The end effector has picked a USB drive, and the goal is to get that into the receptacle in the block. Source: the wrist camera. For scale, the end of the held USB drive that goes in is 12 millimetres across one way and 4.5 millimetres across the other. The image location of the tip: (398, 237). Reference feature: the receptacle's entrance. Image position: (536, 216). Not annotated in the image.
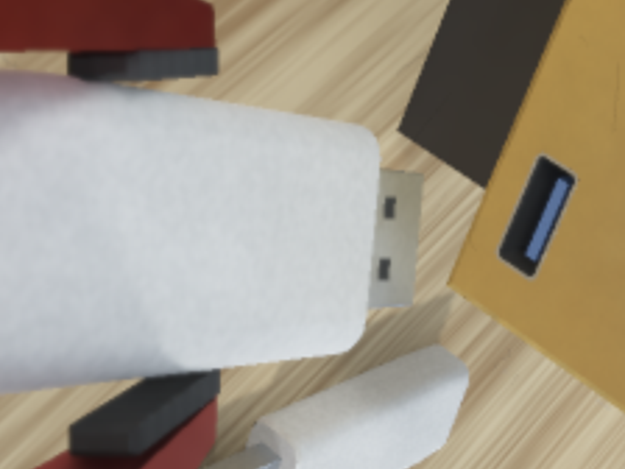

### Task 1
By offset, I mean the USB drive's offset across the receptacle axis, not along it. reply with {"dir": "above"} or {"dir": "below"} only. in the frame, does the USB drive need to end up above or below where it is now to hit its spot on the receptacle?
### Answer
{"dir": "below"}

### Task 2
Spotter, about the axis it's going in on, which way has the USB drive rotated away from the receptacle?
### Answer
Counterclockwise

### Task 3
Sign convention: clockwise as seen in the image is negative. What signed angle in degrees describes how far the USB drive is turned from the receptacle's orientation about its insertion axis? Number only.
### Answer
27

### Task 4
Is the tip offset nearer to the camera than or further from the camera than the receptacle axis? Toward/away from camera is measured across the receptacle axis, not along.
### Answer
Nearer

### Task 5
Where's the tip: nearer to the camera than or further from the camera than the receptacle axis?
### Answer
Nearer

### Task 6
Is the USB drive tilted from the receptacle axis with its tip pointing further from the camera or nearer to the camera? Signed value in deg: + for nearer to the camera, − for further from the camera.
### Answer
-10

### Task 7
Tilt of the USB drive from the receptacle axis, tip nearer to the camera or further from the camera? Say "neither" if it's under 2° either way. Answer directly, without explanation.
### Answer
Further

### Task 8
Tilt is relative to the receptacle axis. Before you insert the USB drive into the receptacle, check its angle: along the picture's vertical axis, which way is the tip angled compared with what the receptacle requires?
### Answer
Down

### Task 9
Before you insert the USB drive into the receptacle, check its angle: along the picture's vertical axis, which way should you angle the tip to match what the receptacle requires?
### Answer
Up

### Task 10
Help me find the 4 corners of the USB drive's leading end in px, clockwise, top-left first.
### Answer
(382, 171), (425, 173), (414, 306), (371, 302)

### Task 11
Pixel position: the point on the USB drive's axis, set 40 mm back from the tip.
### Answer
(66, 229)

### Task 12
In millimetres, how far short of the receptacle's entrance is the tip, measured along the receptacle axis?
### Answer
24.0 mm

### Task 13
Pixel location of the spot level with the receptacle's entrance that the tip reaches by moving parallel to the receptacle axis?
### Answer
(541, 206)

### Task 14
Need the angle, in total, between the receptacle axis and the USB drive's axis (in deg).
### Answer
12°
